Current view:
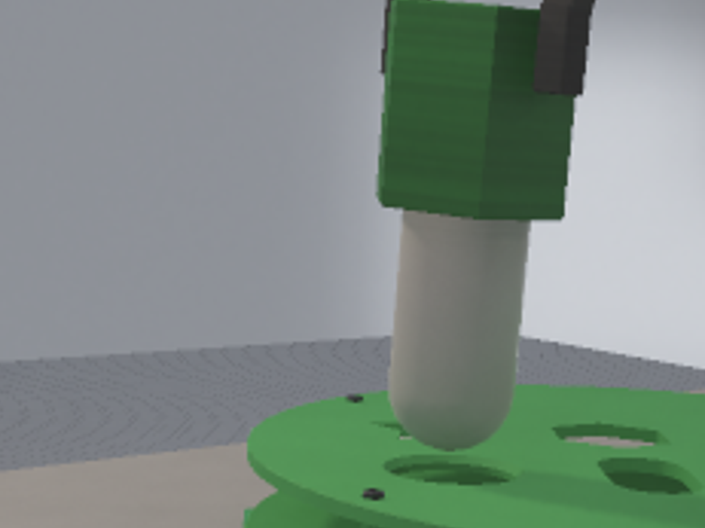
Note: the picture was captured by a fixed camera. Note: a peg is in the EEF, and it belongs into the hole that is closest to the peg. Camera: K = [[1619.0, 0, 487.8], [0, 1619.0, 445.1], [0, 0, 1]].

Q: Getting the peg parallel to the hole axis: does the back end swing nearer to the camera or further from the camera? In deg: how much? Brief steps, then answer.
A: If it were straight, the peg would be seen about 79° from end-on
It's seen about 76° from end-on
Its back end leans 79 - 76 = 3° nearer to the camera, so its leading end points further from the camera
So: Further, 3°
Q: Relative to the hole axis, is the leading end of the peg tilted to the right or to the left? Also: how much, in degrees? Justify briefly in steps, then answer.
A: Leading end at x=446, y=448
50 mm back along its center line: x=463, y=248
If it were straight, that would be at x=456, y=246
The difference has a component of 7.3 px to the right
At about 4.12 px/mm, that's 7.3 / 4.12 = 1.8 mm
Its back end leans asin(1.8 / 50) = 2° that way, so its leading end points to the left
So: Left, 2°
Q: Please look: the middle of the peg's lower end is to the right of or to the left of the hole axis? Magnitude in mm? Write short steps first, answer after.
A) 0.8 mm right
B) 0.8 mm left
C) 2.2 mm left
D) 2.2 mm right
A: Leading end at x=446, y=448, hole at x=454, y=468
Gap along the axis ≈ 5.6 mm
Pushed straight in, it lands at x=445, y=469
Its miss has a component of 8.9 px to the left
Scale that way ≈ 3.99 px/mm
Offset = 8.9 / 3.99 = 2.2 mm
So: C
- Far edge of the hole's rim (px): x=454, y=456
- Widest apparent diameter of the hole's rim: 126 px
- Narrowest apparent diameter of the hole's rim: 26 px
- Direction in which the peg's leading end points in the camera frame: [-0.09, 0.97, 0.23]
